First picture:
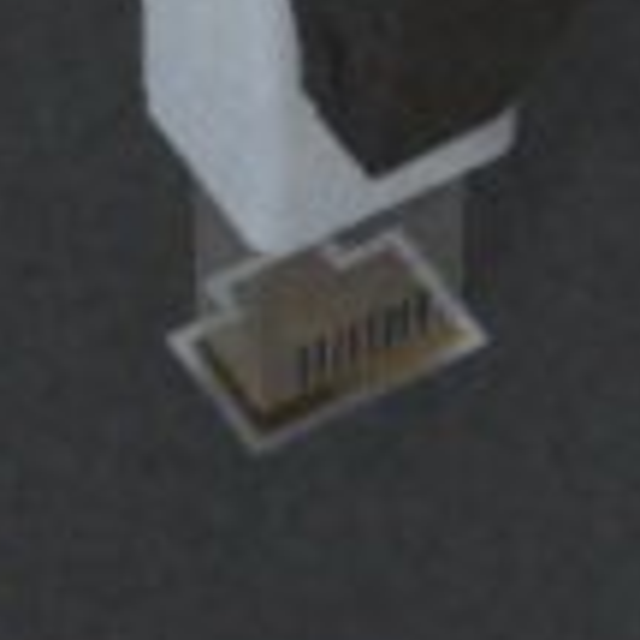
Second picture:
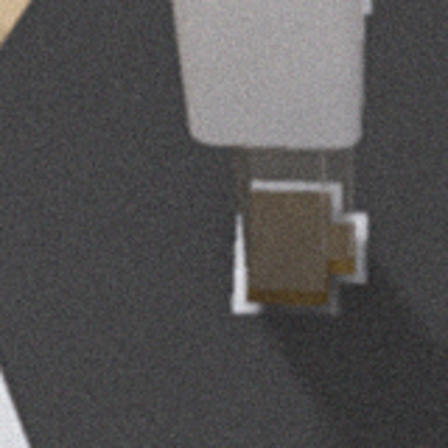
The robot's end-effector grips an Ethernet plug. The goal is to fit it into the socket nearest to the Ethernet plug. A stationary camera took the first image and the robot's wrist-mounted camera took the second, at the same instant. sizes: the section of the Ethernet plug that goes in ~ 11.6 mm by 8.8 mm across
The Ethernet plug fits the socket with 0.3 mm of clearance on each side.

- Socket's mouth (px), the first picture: [327, 340]
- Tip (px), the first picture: [328, 324]
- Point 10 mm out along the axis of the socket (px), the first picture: [328, 212]
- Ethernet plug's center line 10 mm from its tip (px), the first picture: [329, 194]
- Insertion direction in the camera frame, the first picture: [-0.07, 0.71, 0.70]
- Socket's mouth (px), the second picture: [288, 247]
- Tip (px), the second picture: [288, 236]
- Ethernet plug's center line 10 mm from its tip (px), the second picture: [282, 133]
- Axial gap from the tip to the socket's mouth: 1.2 mm
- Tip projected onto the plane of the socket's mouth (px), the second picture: [288, 247]
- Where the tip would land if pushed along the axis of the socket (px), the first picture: [328, 339]
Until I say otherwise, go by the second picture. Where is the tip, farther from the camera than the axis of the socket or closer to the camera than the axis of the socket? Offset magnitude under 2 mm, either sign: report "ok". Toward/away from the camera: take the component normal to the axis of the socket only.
ok
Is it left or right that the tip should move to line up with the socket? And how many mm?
0.0 mm
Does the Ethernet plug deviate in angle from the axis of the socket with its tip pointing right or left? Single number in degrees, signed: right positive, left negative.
0
